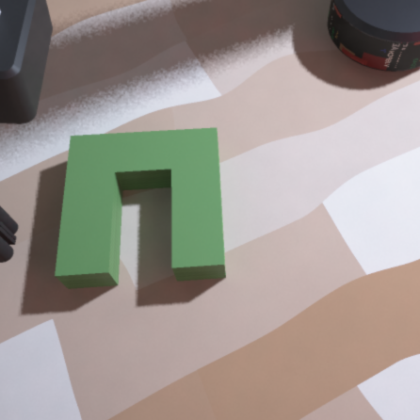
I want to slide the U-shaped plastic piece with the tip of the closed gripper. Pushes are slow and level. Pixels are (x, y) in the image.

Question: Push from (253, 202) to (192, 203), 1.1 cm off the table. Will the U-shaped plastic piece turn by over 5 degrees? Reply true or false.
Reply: false
